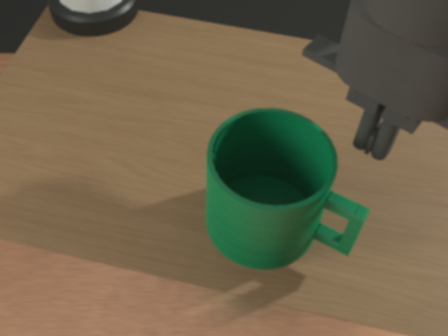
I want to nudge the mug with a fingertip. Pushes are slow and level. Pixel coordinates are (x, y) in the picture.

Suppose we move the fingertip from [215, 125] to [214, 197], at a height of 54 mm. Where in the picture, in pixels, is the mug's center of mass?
[272, 199]

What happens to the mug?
It slides, and turns counterclockwise by about 45° (seen from above).
